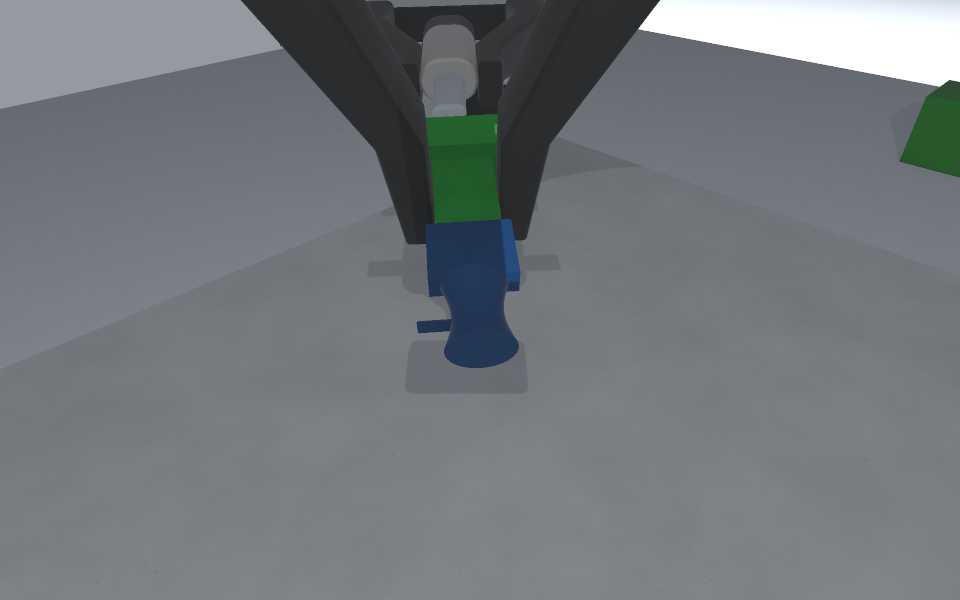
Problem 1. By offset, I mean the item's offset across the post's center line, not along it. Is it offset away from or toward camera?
Away

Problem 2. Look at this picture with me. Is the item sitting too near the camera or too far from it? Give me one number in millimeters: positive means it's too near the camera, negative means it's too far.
-1.0 mm

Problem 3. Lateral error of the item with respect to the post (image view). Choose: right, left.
Right

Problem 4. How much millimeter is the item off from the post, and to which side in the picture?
1.8 mm to the right

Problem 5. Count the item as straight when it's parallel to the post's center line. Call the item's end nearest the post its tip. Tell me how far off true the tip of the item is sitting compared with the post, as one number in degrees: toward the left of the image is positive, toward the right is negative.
3°

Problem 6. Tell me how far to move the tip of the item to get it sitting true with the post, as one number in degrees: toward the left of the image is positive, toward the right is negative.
-3°

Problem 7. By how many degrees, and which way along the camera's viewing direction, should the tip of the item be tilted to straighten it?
9° away from the camera

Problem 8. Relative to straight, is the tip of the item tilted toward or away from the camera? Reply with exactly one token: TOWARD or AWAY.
TOWARD
